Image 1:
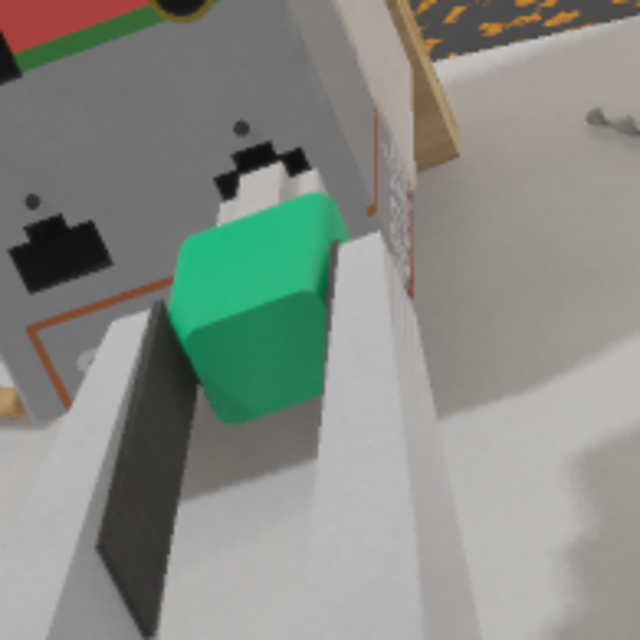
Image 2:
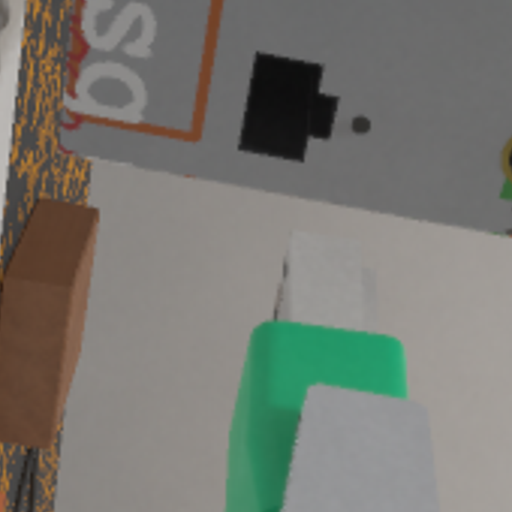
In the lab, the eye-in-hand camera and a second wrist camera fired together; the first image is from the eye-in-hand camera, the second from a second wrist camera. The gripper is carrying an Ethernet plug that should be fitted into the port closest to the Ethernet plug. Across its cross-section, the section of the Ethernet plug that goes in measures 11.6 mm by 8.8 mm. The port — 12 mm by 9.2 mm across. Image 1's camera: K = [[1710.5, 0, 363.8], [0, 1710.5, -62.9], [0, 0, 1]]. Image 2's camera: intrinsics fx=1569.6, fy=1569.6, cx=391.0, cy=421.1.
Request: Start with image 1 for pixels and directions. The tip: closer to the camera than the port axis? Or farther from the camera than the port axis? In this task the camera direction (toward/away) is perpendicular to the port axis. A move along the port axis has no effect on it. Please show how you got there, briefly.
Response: Image 1: tip at (279, 210), port at (267, 186)
Image 2: tip at (315, 278), port at (280, 108)
Let g be the gap along the axis, d the offset away from image 1's camera, and s the offset to the right in image 1
s ≈ 1.8 mm
In image 1 it looks 2.6 mm out along the axis: 0.45 g + 0.89 d - 0.01 s = 2.6
In image 2 it looks 15.6 mm out along the axis: 0.54 g - 0.47 d + 0.7 s = 15.6
Solving: g = 20.2 mm, d = -7.3 mm
=> Closer
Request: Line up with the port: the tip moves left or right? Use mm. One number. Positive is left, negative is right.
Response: 1.8
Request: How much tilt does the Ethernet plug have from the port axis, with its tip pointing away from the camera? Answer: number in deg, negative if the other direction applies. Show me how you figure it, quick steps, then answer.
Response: If it were straight, the Ethernet plug would be seen about 28° from end-on
It's seen about 23° from end-on
Its back end leans 28 - 23 = 5° closer to the camera, so its tip points farther from the camera
=> 5
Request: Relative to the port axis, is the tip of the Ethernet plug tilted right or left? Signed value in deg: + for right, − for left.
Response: -1
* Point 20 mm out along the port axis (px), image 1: (255, 264)
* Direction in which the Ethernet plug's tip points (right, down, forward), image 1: [-0.02, -0.25, 0.97]
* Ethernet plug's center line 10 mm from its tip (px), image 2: (314, 351)
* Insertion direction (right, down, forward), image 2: [0.01, -0.69, 0.72]
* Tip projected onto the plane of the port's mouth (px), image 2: (323, 159)
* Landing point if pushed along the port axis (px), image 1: (289, 135)
